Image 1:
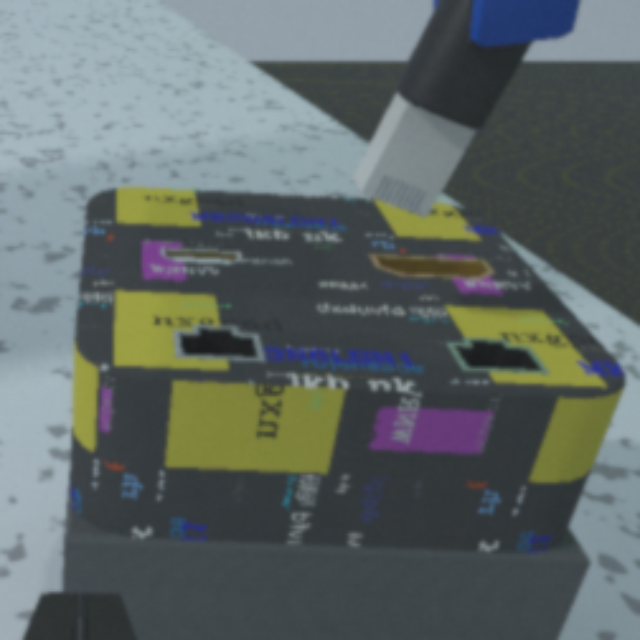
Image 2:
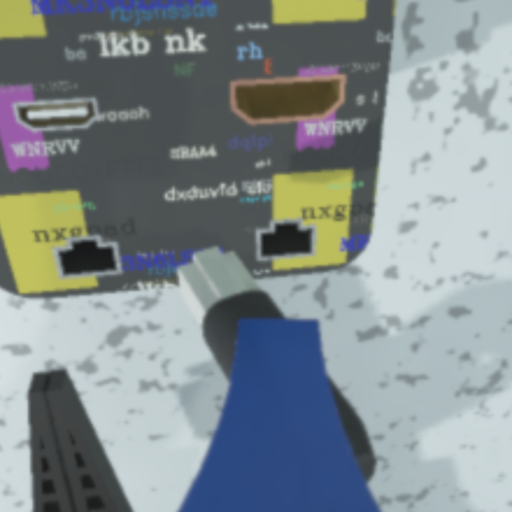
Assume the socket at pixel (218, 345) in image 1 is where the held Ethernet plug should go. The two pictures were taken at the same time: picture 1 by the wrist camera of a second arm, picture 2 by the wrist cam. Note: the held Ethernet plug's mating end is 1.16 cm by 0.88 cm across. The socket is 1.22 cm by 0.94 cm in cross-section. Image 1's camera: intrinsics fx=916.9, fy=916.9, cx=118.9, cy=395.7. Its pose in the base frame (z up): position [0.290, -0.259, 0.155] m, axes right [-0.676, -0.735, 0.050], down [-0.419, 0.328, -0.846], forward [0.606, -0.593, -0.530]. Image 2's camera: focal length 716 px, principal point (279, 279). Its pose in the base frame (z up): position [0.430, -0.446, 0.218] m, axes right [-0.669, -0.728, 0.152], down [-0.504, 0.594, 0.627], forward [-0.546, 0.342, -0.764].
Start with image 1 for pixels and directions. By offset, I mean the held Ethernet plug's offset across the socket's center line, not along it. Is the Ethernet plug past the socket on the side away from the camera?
Yes
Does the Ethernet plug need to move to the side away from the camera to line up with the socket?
No
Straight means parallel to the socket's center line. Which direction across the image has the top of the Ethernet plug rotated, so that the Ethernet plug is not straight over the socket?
Right
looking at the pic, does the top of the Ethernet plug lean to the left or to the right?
right
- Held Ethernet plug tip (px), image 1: (388, 198)
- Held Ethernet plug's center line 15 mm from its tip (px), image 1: (436, 109)
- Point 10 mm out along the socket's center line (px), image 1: (225, 289)
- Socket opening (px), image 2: (87, 260)
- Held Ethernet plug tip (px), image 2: (206, 271)
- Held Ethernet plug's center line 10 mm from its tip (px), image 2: (226, 301)
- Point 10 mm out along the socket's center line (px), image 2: (85, 288)
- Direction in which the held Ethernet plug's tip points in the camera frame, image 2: [-0.44, -0.57, 0.69]
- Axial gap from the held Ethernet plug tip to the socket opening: 22.0 mm
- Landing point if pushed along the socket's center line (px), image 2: (199, 210)
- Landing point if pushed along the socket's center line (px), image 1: (362, 321)
